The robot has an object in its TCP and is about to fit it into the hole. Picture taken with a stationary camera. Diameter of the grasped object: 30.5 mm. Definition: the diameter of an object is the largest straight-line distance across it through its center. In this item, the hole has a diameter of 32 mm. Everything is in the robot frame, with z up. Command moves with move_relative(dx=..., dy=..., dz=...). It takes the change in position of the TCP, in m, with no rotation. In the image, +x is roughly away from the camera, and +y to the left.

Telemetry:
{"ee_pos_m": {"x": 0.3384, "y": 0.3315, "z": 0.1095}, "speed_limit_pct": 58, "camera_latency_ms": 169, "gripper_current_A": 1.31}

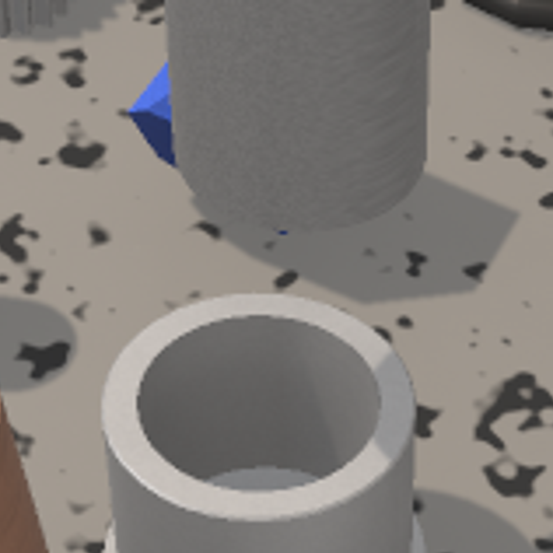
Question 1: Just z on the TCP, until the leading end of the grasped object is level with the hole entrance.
move_relative(dx=0.0000, dy=0.0000, dz=-0.0386)
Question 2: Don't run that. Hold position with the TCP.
move_relative(dx=0.0000, dy=0.0000, dz=0.0000)
